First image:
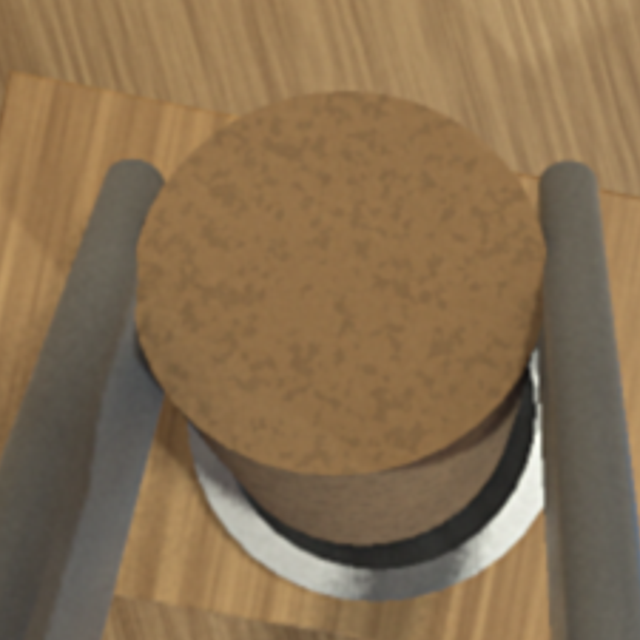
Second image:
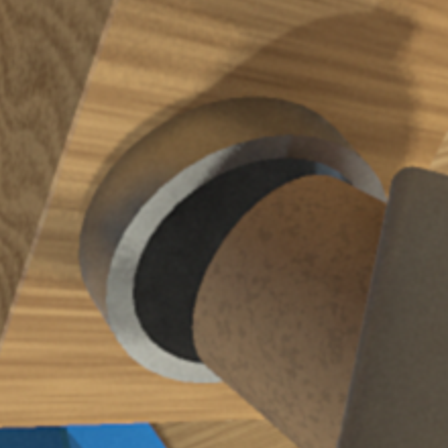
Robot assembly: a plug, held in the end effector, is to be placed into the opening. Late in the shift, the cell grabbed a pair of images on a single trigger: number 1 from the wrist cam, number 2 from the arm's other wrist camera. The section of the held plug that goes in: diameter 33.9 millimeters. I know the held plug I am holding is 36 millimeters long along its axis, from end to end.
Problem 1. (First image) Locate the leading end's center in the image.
(366, 401)

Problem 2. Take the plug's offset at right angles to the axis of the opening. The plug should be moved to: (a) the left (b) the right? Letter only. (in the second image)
a

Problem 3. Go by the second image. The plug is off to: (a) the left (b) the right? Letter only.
b

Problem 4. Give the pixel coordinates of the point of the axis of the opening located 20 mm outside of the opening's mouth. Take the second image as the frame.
(325, 357)

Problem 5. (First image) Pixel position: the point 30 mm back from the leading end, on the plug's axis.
(346, 298)

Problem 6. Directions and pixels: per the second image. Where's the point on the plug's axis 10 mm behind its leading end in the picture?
(336, 315)

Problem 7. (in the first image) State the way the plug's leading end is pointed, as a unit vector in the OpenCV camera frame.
[-0.04, 0.34, 0.94]

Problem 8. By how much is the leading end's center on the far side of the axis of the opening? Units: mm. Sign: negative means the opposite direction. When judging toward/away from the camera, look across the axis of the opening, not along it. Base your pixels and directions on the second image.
-0.5

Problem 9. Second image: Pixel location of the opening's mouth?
(257, 266)

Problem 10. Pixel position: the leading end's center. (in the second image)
(282, 279)

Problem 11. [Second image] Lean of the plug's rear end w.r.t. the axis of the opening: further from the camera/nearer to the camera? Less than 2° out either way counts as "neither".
Further

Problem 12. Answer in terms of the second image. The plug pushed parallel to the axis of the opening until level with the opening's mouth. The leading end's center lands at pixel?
(265, 257)

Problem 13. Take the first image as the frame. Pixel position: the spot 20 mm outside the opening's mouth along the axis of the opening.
(381, 412)

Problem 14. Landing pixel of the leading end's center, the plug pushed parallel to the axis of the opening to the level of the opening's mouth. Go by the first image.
(366, 401)

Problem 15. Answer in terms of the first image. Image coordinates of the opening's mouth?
(379, 410)

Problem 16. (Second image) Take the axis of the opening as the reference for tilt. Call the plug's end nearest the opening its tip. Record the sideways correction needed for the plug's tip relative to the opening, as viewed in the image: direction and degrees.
Right, 16.0°

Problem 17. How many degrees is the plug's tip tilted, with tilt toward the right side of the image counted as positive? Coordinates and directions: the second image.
-16.0°

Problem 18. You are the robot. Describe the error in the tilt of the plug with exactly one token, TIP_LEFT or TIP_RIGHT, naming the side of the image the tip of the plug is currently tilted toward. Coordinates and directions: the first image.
TIP_RIGHT
